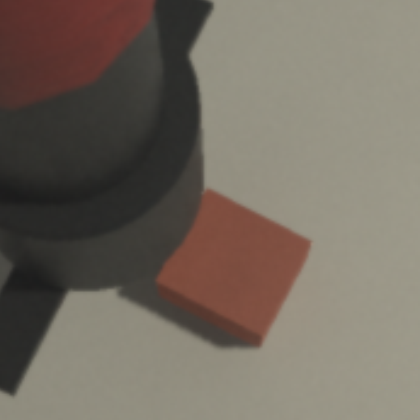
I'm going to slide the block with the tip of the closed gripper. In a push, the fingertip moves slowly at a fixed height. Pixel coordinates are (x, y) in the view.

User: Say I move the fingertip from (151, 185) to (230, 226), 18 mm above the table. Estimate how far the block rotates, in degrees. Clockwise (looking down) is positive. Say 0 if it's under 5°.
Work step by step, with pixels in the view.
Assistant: In the view, it goes mostly right.
The center of mass is at (233, 269).
The push's line passes above the center of mass.
Pushing right, above the center of mass, turns it clockwise.
Answer: 22
